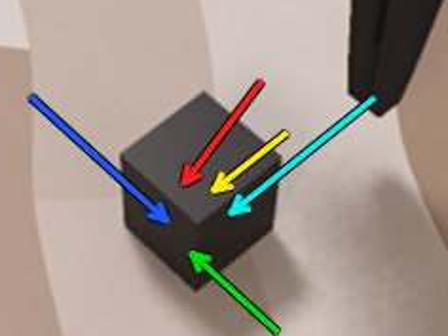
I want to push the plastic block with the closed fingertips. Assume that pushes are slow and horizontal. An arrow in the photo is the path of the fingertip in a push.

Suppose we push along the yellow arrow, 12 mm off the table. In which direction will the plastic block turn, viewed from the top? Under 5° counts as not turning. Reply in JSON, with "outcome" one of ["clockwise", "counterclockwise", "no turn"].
{"outcome": "no turn"}
